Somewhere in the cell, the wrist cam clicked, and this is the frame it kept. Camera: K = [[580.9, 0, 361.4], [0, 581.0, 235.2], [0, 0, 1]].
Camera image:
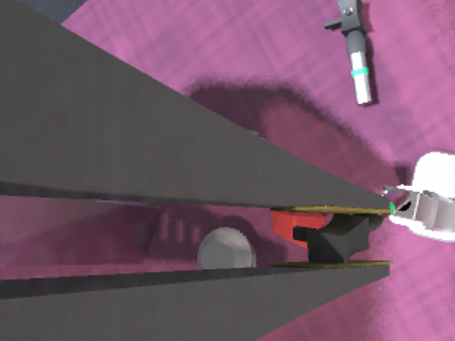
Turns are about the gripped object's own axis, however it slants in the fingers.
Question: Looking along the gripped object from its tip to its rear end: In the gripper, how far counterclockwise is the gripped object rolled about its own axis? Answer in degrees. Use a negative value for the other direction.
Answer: 8.8
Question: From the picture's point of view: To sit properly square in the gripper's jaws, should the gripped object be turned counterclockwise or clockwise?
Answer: Counterclockwise
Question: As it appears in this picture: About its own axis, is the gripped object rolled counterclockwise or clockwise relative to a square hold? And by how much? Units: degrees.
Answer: Clockwise, 8.8°
